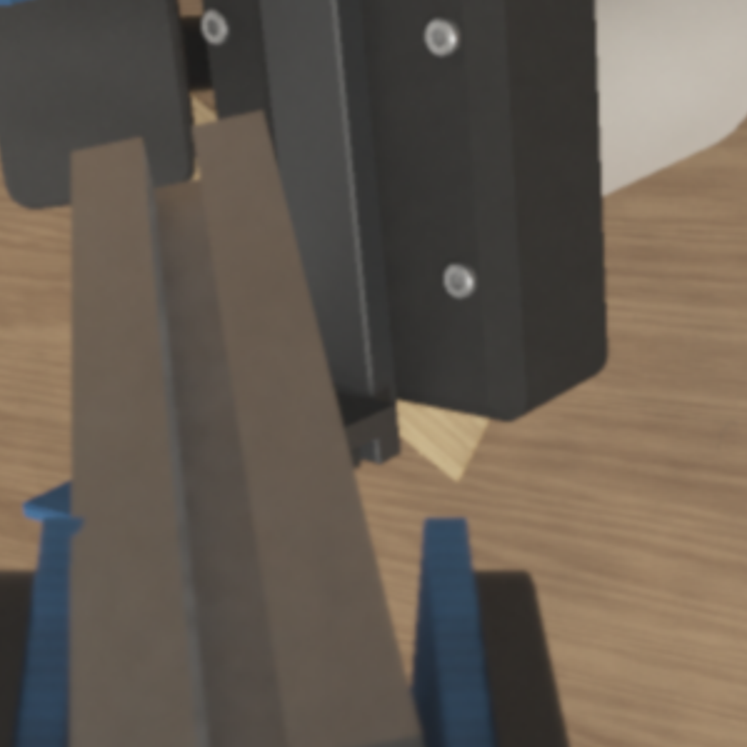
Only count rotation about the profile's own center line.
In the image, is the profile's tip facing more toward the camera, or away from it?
away
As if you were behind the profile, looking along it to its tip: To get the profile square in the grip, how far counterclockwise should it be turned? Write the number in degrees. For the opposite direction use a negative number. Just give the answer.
-11
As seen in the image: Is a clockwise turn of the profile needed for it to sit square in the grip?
yes
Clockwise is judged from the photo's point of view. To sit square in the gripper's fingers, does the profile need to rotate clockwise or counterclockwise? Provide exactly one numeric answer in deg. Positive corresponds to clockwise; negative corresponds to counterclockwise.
11
